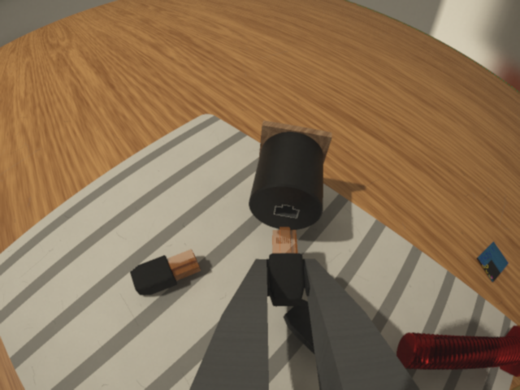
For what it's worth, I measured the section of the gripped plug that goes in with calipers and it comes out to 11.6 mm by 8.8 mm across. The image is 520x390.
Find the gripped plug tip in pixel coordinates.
(283, 233)

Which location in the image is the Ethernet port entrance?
(286, 212)

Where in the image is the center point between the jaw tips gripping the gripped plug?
(285, 263)

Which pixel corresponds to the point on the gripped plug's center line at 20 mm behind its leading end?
(285, 268)

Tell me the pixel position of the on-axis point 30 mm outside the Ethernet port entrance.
(279, 264)

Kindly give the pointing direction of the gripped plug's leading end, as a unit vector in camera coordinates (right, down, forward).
[0.01, -0.73, 0.68]

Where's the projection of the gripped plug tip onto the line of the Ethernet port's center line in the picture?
(284, 229)

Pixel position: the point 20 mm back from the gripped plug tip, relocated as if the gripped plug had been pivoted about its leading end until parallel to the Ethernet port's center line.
(279, 269)

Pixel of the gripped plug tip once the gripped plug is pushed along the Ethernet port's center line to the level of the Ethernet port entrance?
(286, 216)

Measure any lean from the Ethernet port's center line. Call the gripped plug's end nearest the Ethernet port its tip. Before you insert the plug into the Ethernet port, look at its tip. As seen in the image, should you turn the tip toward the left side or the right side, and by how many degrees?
The right side, 8 degrees

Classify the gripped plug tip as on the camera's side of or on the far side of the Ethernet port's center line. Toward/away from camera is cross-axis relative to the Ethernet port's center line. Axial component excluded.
Far side

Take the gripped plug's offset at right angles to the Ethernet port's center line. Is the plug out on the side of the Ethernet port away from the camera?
Yes
